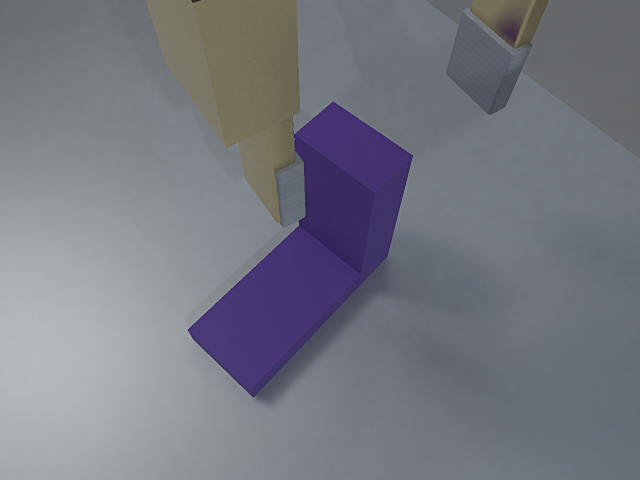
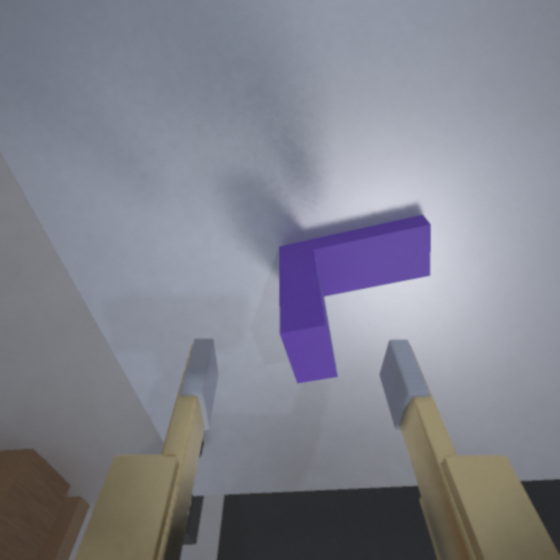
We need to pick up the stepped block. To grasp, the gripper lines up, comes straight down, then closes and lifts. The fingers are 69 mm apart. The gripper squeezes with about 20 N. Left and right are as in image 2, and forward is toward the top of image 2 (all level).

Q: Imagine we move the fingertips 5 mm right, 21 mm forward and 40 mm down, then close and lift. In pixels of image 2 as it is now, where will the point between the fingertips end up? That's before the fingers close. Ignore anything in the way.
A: (308, 261)

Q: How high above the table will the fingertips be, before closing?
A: 38 mm

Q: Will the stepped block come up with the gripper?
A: No

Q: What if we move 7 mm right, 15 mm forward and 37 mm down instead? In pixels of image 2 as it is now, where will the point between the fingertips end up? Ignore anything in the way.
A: (312, 276)

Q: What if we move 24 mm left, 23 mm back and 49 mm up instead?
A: (233, 517)

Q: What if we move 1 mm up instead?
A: (300, 358)

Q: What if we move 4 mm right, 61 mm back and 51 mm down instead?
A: (298, 360)
